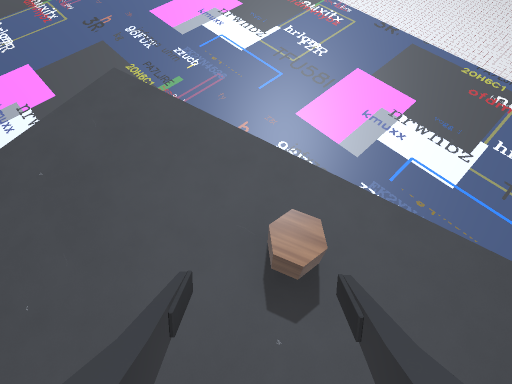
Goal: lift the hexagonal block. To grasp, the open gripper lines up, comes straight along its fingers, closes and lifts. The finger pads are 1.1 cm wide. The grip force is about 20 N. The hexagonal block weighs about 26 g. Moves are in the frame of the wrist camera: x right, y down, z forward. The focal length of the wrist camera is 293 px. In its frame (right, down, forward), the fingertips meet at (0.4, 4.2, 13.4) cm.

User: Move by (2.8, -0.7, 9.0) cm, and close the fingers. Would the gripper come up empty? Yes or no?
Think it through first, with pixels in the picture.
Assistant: Open fingertips: (254, 235) and (340, 237)
Their height above the table: 2.0 cm
Way in: clear.
The fingers overlap it by 2.5 cm from their tips.
Width at the pads: 4.0 cm
Once gripped, the pads press on it head-on.
Weight: about 26 g
Center of mass: (295, 244)
The pads can hold that.
Answer: No

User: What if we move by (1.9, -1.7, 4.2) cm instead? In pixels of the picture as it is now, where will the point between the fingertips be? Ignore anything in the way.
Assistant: (293, 231)

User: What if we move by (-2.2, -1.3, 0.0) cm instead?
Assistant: (216, 254)

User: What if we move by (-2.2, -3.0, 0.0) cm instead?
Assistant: (215, 216)

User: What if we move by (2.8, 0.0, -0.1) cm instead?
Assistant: (326, 282)

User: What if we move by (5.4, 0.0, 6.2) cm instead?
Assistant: (342, 253)

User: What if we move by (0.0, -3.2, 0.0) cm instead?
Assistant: (263, 211)

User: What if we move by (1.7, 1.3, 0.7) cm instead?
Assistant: (300, 304)

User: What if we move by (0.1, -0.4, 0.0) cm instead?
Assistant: (267, 274)
